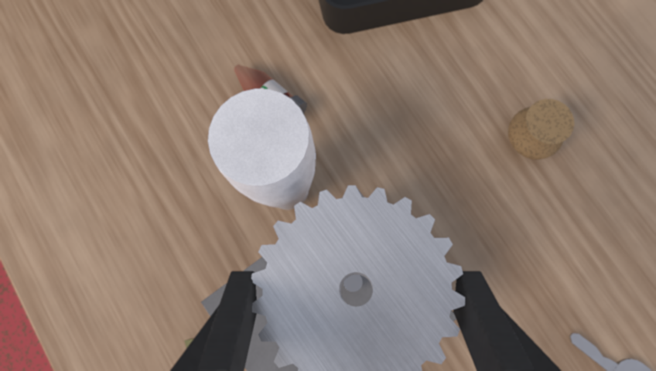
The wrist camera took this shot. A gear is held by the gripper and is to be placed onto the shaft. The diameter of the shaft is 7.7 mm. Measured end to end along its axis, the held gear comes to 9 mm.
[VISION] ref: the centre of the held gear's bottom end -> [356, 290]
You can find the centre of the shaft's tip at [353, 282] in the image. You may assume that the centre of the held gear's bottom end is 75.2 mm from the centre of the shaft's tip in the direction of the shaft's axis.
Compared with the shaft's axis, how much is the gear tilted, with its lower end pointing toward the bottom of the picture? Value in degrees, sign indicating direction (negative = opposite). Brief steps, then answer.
Lower end at [356, 290]
10 mm back along its center line: [355, 289]
If it were straight, that would be at [357, 290]
The difference has a component of 1.6 px toward the top of the picture
At about 4.15 px/mm, that's 1.6 / 4.15 = 0.4 mm
Its back end leans asin(0.4 / 10) = 2° that way, so its lower end points toward the bottom of the picture
Answer: 2
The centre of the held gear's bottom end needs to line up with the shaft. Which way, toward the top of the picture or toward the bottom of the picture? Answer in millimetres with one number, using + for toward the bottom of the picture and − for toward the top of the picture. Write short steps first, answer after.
Lower end at [356, 290], shaft at [353, 282]
Gap along the axis ≈ 75.2 mm
Pushed straight on, it lands at [352, 291]
Its miss has a component of 9.0 px toward the bottom of the picture
Scale that way ≈ 2.5 px/mm
Offset = 9.0 / 2.5 = 3.6 mm
Answer: -3.6
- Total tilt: 3°
